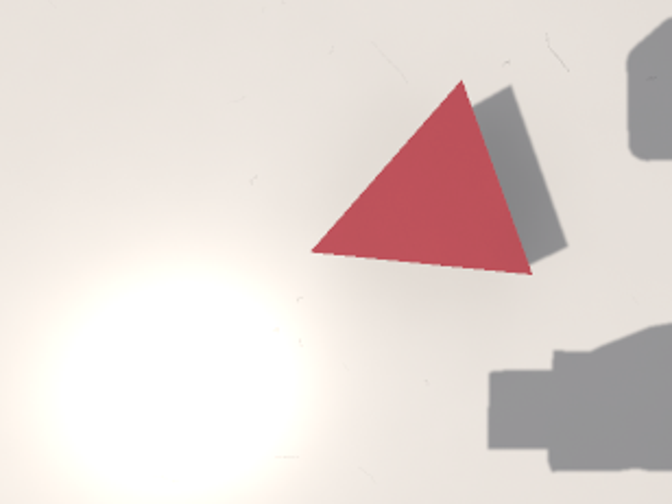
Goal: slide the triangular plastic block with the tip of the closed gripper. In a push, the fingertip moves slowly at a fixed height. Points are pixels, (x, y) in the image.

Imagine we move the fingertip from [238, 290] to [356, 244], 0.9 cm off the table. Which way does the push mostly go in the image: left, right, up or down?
right

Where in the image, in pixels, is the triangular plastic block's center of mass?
[434, 209]

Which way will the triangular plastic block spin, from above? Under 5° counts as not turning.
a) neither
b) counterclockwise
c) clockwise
a
